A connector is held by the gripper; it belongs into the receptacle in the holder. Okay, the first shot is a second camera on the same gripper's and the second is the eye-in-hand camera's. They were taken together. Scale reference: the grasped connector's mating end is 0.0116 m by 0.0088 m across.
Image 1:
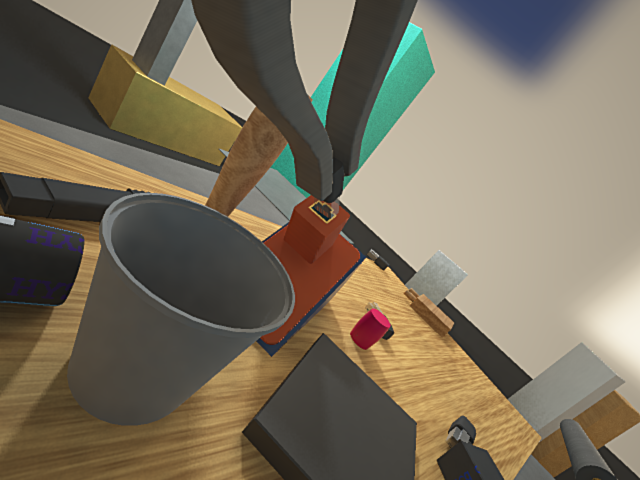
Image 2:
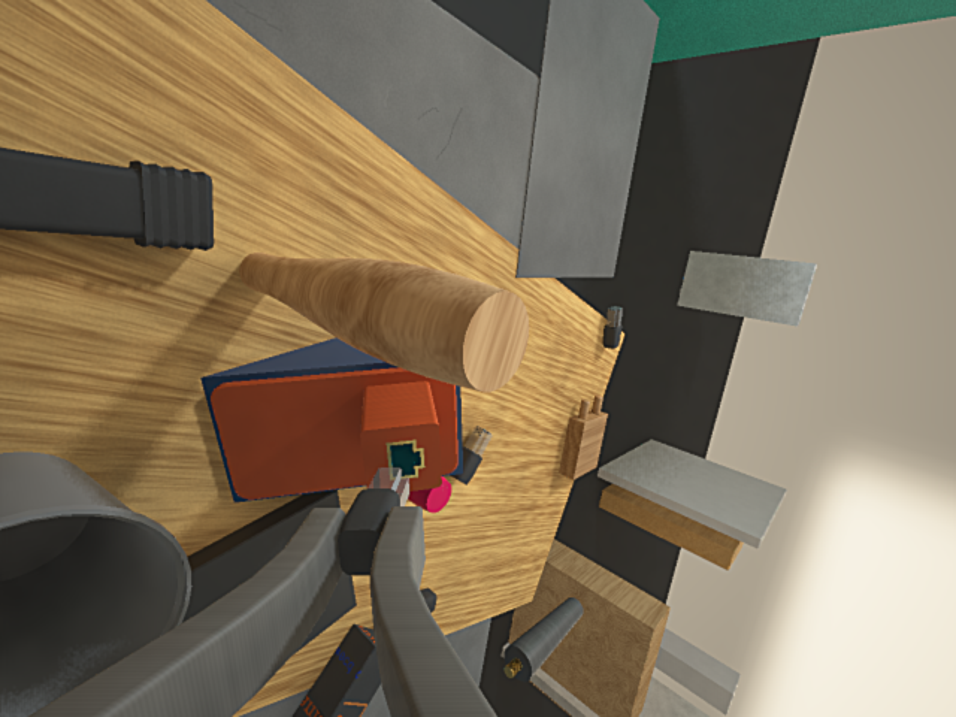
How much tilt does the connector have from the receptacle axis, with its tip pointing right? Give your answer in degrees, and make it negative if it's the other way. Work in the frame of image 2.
12
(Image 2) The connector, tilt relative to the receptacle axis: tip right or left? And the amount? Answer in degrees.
Right, 12°
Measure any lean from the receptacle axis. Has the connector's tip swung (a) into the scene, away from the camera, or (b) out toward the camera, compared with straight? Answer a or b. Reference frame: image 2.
a
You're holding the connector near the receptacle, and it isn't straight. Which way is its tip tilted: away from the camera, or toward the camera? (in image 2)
away
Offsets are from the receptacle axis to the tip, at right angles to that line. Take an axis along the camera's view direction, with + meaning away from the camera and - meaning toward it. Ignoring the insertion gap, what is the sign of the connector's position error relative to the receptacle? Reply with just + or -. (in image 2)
+
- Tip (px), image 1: (326, 210)
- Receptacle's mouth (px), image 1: (322, 211)
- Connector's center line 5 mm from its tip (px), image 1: (326, 204)
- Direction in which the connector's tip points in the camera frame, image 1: [0.00, 0.53, 0.85]
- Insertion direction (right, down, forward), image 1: [-0.28, 0.54, 0.79]
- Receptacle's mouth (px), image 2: (402, 460)
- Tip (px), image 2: (391, 485)
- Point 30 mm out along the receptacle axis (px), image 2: (407, 526)
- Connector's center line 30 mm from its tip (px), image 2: (365, 543)
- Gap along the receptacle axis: 7.6 mm
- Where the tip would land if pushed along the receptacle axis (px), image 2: (390, 470)
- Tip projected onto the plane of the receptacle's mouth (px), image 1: (322, 218)
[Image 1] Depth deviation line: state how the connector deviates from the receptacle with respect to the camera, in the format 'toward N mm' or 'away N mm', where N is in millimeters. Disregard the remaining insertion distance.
toward 4.9 mm
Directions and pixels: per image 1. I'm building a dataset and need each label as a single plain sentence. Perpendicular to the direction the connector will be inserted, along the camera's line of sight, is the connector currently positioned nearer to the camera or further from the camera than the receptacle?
It is positioned nearer to the camera.
